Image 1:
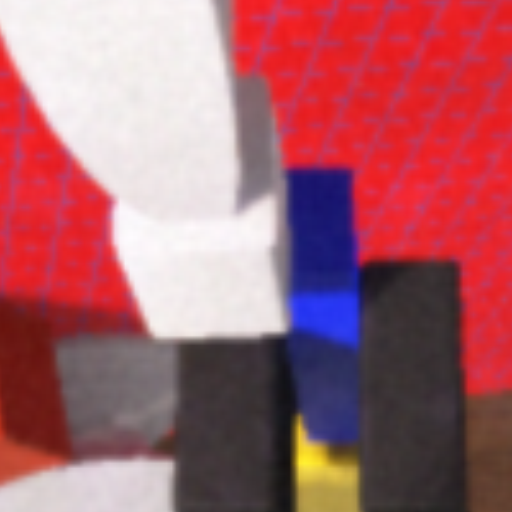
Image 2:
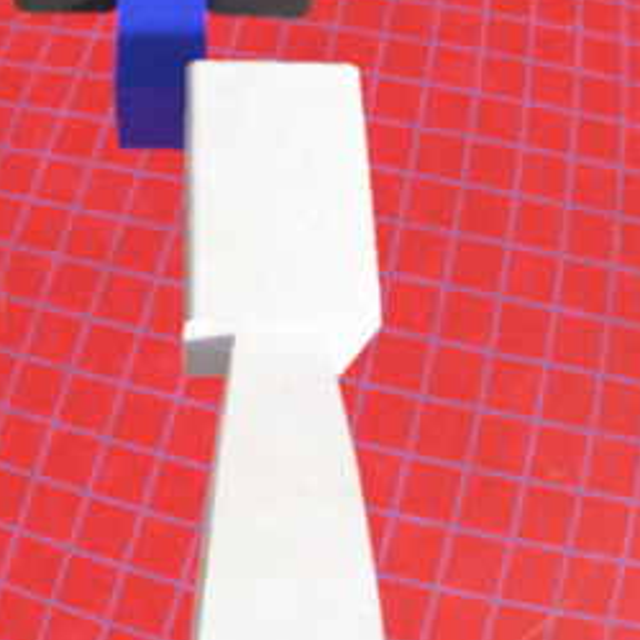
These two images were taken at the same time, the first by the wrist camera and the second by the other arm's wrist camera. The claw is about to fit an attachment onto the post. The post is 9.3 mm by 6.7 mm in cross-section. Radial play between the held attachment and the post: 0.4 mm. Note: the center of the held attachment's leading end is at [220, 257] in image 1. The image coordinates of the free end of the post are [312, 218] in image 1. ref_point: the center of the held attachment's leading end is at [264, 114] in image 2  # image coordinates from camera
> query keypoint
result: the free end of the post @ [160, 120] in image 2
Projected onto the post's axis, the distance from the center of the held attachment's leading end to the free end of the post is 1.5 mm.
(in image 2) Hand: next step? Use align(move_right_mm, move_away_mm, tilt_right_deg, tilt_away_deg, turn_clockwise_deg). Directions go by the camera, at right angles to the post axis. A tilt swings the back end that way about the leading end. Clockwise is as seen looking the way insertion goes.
align(-7.7, 3.3, 0, 0, 1)
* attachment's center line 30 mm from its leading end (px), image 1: [169, 77]
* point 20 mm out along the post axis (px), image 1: [296, 103]
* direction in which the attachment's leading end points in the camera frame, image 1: [0.23, 0.30, 0.93]
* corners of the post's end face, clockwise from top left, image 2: [113, 86], [207, 88], [201, 150], [118, 149]
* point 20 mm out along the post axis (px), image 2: [154, 381]
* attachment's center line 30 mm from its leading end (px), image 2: [273, 552]
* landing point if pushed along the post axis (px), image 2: [263, 96]
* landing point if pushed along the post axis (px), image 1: [222, 263]
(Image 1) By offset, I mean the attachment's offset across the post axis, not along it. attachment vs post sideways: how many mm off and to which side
8.0 mm, left
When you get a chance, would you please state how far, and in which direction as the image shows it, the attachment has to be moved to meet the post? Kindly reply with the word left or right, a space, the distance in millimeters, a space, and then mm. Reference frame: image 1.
right 8.0 mm
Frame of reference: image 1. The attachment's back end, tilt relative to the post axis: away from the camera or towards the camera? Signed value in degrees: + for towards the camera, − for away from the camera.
0
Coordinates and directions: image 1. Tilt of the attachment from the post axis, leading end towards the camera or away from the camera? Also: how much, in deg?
0°
